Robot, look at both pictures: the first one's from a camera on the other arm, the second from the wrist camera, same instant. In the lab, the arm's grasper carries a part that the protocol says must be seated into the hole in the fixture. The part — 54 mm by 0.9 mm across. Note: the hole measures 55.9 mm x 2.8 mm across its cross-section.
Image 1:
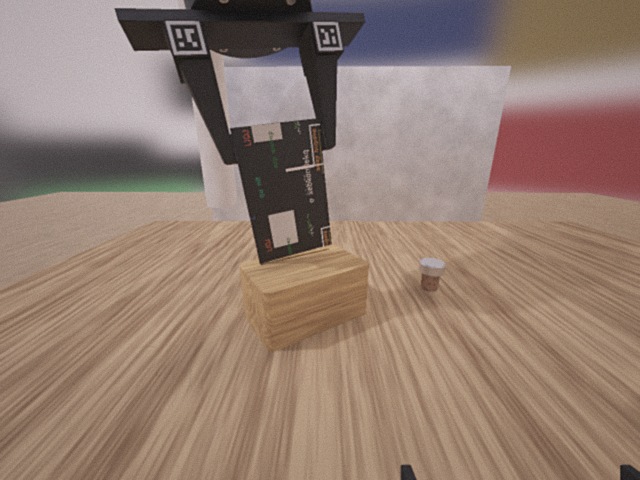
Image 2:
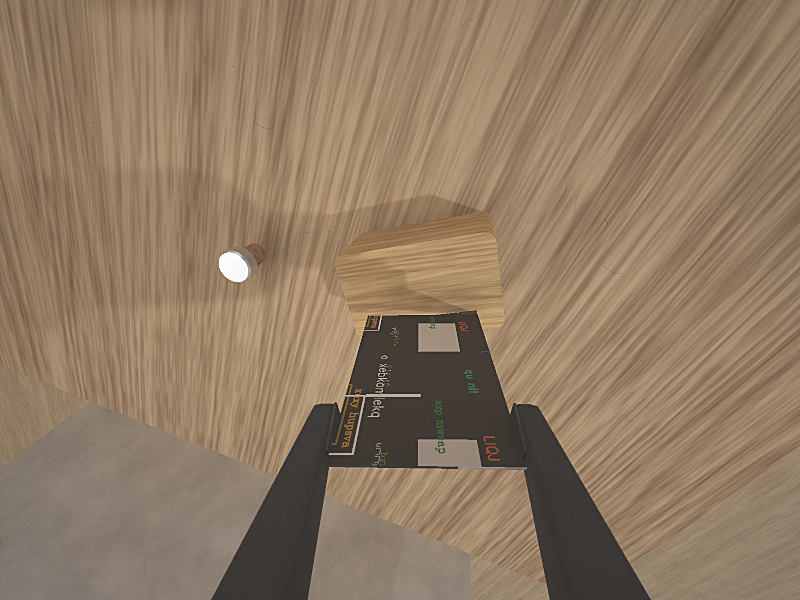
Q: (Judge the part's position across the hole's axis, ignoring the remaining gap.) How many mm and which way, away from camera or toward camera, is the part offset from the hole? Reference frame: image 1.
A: 4.3 mm toward the camera.
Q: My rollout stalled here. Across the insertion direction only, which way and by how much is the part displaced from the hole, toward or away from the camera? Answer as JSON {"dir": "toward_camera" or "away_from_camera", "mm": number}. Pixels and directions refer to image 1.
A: {"dir": "toward_camera", "mm": 4.3}
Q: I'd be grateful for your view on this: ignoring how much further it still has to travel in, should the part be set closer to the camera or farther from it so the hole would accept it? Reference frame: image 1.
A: farther
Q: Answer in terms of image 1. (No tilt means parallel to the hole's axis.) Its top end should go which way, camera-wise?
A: Away from the camera.
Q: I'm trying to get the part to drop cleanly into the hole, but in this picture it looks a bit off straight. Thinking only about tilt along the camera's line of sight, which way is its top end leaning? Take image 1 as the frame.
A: Toward the camera
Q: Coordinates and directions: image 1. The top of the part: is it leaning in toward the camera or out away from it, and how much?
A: In toward the camera, 3 degrees
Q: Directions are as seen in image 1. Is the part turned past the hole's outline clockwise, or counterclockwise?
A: clockwise
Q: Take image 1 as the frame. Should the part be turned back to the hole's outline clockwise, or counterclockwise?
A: counterclockwise
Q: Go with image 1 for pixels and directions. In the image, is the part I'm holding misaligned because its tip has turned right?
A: Yes
